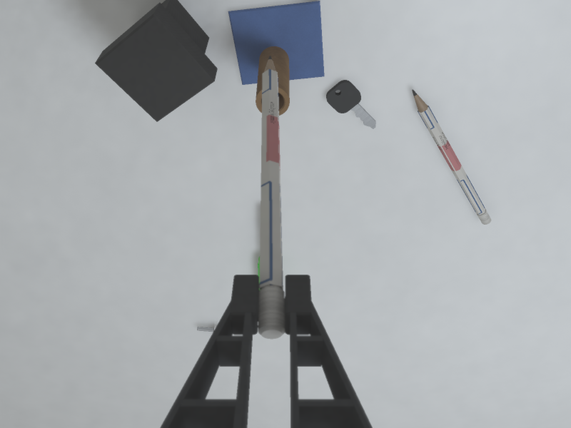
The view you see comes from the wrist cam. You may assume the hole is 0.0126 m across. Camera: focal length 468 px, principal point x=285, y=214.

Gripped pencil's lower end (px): x=270, y=56
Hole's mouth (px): x=272, y=102
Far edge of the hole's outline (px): x=272, y=112
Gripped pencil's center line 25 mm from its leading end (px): x=270, y=86
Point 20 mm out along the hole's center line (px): x=271, y=122
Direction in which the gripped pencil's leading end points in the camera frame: [-0.02, -0.77, 0.64]
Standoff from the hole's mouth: 7.5 mm
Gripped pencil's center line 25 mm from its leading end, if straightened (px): x=268, y=81
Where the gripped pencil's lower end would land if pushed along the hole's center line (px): x=270, y=49

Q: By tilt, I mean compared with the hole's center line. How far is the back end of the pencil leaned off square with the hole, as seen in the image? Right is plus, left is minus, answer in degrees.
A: 2°

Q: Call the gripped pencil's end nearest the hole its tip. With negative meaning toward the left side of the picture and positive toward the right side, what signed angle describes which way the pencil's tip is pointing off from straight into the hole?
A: -2°

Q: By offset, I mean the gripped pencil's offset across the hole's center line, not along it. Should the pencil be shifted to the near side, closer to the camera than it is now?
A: No

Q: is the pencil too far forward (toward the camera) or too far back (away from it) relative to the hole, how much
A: too far forward, 29.6 mm

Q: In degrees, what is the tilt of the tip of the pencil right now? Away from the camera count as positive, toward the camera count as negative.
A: -6°

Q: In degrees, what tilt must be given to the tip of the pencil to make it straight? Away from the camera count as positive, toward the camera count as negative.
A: +6°

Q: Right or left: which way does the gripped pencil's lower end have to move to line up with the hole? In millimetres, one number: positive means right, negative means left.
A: 2.3
